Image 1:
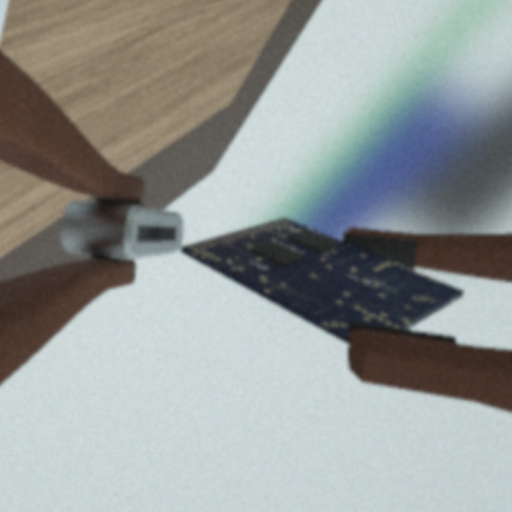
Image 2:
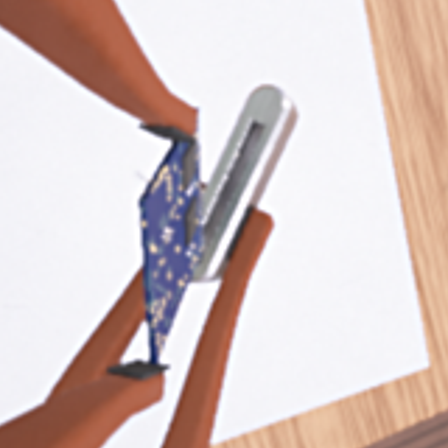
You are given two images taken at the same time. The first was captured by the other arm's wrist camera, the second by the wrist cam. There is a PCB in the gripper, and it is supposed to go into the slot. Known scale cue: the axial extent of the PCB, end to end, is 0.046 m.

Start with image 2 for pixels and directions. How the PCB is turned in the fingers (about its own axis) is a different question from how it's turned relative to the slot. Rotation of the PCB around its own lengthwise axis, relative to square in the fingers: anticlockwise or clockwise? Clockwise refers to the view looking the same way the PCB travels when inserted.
anticlockwise

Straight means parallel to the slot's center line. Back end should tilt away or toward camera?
away

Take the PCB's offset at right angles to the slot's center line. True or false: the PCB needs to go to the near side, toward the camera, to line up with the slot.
True

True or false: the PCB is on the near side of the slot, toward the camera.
False

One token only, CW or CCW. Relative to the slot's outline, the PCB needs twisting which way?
CW

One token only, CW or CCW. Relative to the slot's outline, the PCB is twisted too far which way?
CCW
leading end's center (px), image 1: (235, 233)
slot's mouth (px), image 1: (159, 233)
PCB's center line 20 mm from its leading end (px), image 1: (304, 265)
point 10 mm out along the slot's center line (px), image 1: (198, 238)
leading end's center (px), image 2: (198, 178)
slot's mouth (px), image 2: (226, 191)
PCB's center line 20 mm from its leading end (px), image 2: (179, 220)
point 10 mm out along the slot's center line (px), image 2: (215, 188)
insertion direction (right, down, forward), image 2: [0.36, 0.15, 0.92]
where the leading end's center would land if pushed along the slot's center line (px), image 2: (219, 186)
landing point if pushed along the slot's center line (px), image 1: (160, 225)
